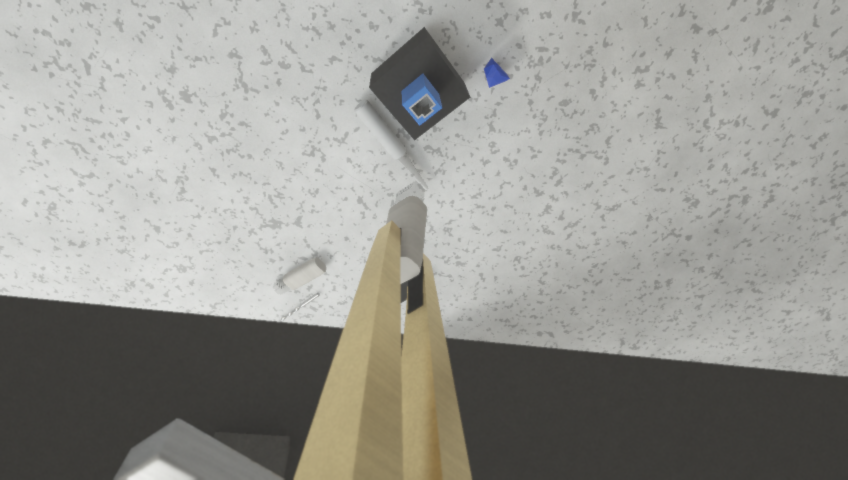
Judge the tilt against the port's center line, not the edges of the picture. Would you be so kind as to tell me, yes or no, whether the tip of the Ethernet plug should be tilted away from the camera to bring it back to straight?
Yes
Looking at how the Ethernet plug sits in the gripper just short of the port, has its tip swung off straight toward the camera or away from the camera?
Its tip has swung 4° toward the camera.
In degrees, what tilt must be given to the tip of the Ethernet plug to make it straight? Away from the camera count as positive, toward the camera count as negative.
+4°
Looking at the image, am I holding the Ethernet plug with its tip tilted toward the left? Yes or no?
No
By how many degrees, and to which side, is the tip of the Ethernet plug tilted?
7° to the right
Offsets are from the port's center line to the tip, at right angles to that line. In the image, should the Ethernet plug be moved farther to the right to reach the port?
Yes
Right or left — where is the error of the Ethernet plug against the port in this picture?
Left
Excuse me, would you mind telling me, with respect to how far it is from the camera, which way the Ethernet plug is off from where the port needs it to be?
Too far from the camera
